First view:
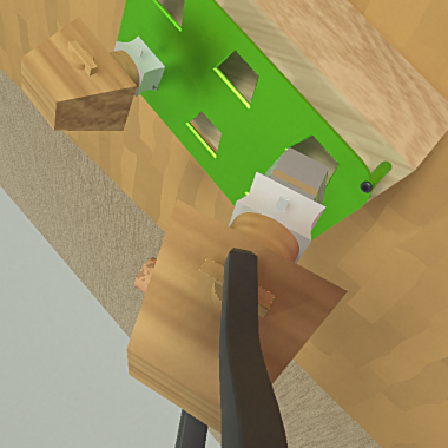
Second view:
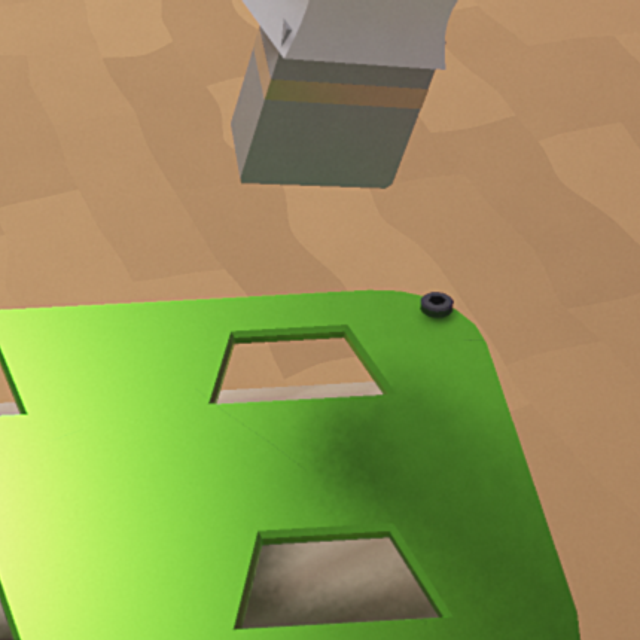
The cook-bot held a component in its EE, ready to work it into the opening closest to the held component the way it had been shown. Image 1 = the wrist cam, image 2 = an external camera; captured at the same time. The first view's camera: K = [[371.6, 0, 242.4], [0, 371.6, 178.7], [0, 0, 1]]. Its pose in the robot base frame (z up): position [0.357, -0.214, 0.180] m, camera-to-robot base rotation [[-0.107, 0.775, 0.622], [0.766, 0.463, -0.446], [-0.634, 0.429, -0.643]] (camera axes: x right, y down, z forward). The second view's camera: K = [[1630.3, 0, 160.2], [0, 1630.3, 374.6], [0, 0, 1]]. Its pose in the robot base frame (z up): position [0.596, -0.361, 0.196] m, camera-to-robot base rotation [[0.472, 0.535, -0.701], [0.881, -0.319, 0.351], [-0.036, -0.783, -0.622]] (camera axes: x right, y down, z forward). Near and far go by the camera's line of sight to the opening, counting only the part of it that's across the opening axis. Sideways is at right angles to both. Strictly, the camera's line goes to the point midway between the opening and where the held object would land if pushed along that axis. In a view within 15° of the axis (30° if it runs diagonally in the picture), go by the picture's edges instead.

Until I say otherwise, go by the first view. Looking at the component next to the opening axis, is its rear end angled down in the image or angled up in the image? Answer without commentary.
down
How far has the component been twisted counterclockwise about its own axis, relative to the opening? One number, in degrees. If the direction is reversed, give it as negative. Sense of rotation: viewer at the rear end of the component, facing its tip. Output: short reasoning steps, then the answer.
Across its tip, its midline runs from (275, 156) to (329, 183)
Matched to the opening, that would run from (278, 151) to (325, 188)
So it's rolled about 15° counterclockwise
Final answer: +15
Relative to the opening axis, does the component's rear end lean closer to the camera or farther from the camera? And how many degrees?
2 degrees closer
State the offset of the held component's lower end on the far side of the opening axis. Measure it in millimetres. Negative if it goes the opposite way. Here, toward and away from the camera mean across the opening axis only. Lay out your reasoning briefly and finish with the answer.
The first view: tip at (302, 170), opening at (314, 160)
The second view: tip at (296, 159), opening at (295, 362)
Let g be the gap along the axis, d the offset away from the first view's camera, and s the offset downward in the first view
s ≈ 0.2 mm
In the first view it looks 5.4 mm out along the axis: 0.64 g + 0.77 d = 5.4
In the second view it looks 27.7 mm out along the axis: 0.79 g - 0.62 d + 0.03 s = 27.7
Solving: g = 24.5 mm, d = -13.4 mm
Final answer: -13.4
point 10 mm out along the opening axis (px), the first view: (301, 169)
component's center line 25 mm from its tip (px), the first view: (275, 218)
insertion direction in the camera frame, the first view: [0.63, -0.43, 0.64]
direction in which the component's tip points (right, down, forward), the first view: [0.43, -0.61, 0.66]
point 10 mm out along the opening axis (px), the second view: (296, 304)
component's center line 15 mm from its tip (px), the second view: (329, 61)
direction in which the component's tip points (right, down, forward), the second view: [-0.24, 0.77, 0.59]
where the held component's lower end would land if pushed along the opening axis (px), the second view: (293, 306)
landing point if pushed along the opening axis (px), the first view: (335, 144)
